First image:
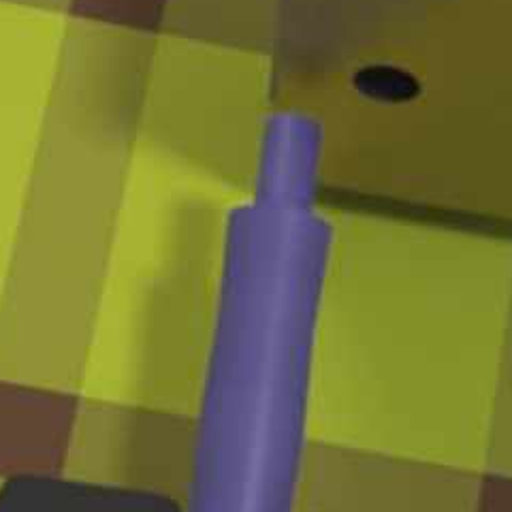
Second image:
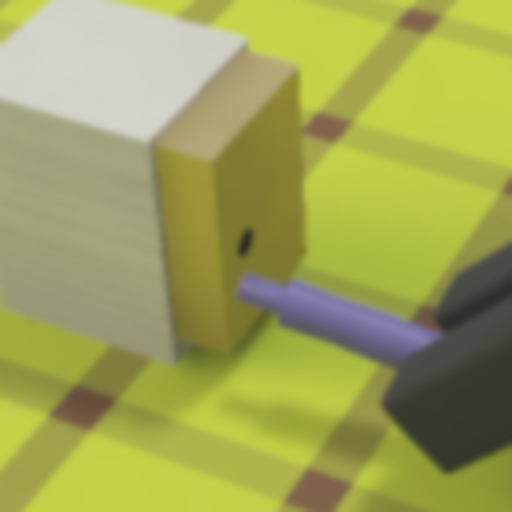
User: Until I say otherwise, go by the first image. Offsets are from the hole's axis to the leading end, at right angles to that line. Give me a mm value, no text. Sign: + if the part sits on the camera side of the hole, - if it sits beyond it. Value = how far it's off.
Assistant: -3
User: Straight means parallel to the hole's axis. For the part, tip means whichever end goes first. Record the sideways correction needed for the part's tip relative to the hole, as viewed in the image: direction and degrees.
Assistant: Right, 2°
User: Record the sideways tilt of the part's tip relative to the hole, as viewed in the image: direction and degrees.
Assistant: Left, 2°
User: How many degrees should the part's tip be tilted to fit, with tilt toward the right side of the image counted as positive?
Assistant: 2°
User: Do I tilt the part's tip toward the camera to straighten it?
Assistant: No.
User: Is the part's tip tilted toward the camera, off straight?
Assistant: Yes.
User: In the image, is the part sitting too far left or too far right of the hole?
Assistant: Left
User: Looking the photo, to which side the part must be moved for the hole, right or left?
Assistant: Right
